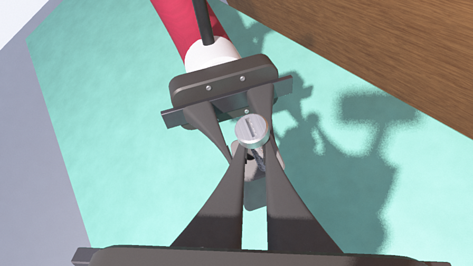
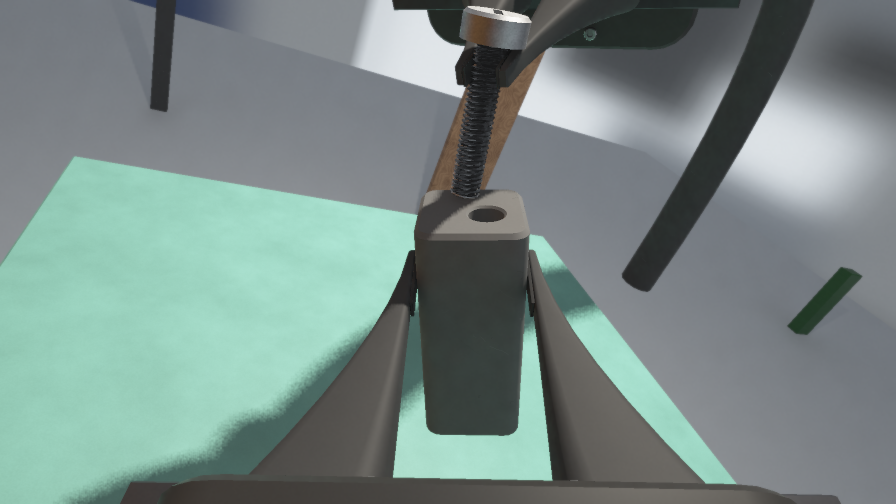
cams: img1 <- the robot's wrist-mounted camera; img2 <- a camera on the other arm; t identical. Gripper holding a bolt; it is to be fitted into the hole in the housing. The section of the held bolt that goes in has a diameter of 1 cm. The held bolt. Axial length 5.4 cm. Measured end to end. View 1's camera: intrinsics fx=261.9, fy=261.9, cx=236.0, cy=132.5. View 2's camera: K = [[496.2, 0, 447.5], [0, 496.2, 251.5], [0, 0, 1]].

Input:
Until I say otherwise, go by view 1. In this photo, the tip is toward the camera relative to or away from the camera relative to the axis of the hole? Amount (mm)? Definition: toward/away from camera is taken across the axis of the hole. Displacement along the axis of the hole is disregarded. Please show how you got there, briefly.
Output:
View 1: tip at (264, 165), hole at (249, 153)
View 2: tip at (464, 193), hole at (486, 213)
Let g be the gap along the axis, d the offset away from view 1's camera, and s the offset to the right in view 1
s ≈ 11.2 mm
In view 1 it looks -9.1 mm out along the axis: 0.45 g + 0.89 d - 0.06 s = -9.1
In view 2 it looks 6.7 mm out along the axis: 0.91 g - 0.39 d + 0.14 s = 6.7
Solving: g = 1.3 mm, d = -10.1 mm
=> toward, 10.1 mm
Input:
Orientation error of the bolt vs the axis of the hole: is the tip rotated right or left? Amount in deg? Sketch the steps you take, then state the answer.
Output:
Tip at (264, 165)
50 mm back along its center line: (252, 131)
If it were straight, that would be at (268, 128)
The difference has a component of 15.8 px left
At about 1.79 px/mm, that's 15.8 / 1.79 = 8.8 mm
Its back end leans asin(8.8 / 50) = 10° that way, so its tip points right
=> right, 10°
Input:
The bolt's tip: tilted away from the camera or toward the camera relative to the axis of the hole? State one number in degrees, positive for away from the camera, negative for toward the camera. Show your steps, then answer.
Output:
Tip at (264, 165)
50 mm back along its center line: (252, 131)
If it were straight, that would be at (268, 128)
The difference has a component of 2.6 px toward the camera
At about 1.51 px/mm, that's 2.6 / 1.51 = 1.7 mm
Its back end leans asin(1.7 / 50) = 2° that way, so its tip points away from the camera
=> 2
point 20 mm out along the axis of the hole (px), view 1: (249, 139)
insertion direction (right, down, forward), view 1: [0.06, 0.52, 0.85]
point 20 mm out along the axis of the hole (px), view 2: (487, 149)
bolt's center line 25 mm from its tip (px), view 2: (478, 118)
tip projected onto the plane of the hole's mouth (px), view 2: (464, 196)
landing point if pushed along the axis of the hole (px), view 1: (264, 165)
